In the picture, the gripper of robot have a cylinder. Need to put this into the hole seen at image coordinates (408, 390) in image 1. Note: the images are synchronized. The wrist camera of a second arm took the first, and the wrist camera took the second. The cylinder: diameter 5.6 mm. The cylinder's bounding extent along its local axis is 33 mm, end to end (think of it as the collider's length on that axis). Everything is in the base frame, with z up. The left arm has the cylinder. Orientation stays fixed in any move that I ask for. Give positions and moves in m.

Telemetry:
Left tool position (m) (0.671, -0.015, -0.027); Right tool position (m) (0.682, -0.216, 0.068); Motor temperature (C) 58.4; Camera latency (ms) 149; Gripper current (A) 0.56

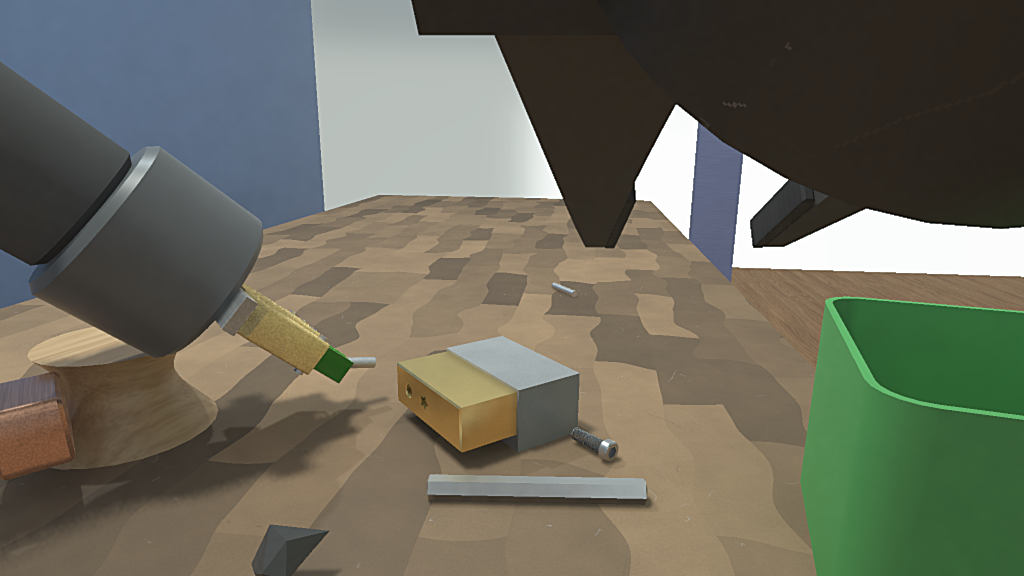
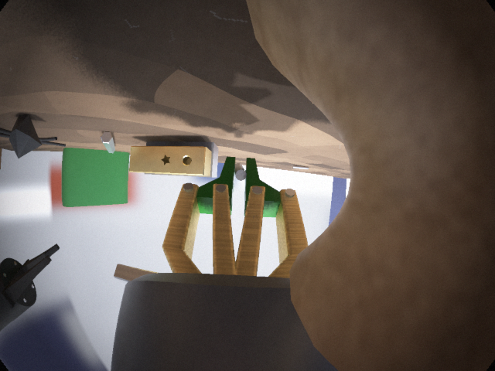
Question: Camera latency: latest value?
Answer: 149 ms
